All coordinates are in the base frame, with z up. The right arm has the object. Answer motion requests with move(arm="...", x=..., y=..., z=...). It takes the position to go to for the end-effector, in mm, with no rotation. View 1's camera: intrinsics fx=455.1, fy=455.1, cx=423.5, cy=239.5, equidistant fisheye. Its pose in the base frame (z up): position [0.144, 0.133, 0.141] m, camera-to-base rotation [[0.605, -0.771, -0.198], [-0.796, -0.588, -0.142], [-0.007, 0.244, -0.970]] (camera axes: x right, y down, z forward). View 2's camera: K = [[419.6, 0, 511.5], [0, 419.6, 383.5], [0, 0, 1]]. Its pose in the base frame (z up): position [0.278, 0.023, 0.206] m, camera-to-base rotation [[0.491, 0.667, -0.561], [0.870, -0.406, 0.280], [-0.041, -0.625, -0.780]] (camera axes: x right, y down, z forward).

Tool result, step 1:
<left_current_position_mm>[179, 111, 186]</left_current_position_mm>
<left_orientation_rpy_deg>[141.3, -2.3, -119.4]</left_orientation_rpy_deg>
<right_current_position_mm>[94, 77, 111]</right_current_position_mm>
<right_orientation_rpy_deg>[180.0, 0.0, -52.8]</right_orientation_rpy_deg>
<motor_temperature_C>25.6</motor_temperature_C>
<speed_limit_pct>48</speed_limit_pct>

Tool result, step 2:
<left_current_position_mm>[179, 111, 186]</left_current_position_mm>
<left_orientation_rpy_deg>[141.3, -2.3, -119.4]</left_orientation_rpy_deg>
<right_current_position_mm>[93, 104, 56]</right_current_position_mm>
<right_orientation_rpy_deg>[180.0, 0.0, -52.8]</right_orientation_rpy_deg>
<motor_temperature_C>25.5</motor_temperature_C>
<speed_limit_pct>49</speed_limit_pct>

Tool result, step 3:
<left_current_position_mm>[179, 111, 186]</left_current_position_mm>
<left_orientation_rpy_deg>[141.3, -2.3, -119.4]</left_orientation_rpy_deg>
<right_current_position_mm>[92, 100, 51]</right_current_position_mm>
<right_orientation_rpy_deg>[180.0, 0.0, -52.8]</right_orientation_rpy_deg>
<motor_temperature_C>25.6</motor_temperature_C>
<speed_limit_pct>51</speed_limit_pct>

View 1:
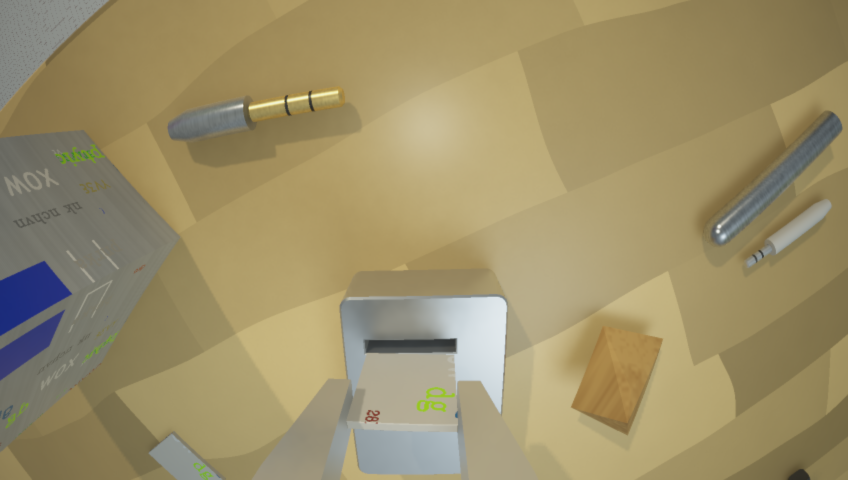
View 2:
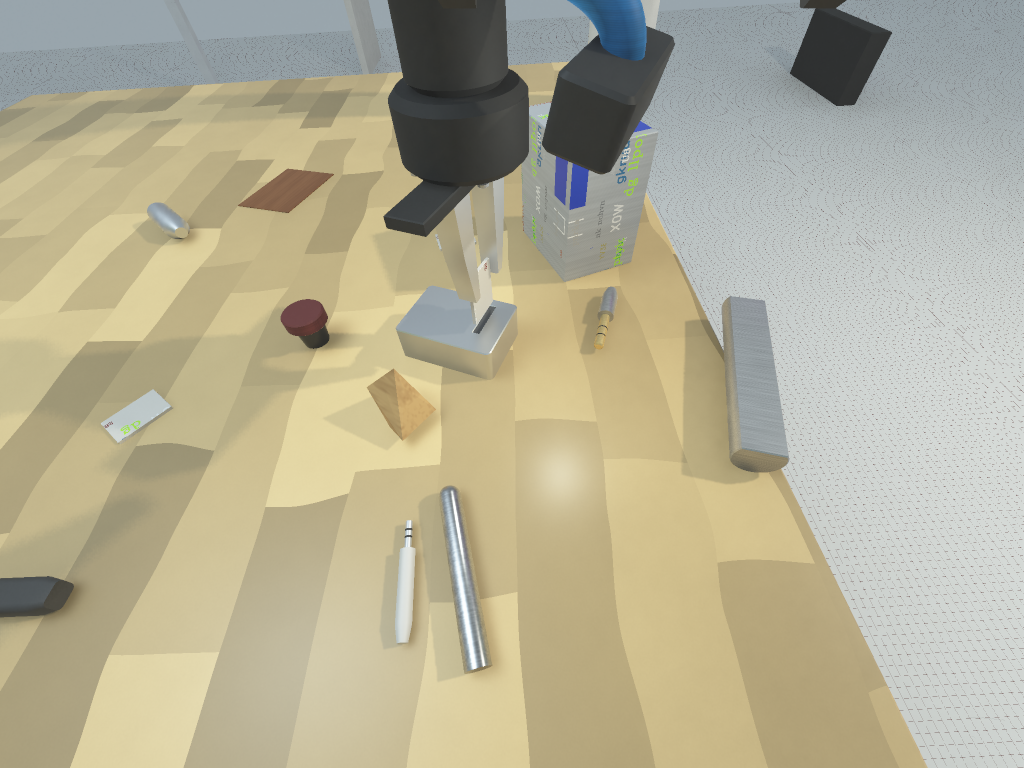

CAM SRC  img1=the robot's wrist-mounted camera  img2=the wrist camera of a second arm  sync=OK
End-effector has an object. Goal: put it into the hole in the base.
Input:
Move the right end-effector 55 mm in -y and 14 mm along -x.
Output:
move(arm="right", x=78, y=45, z=51)

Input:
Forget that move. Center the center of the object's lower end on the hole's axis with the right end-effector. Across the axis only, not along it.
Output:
move(arm="right", x=92, y=100, z=51)

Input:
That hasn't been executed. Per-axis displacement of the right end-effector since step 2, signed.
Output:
[-1, -4, -5]
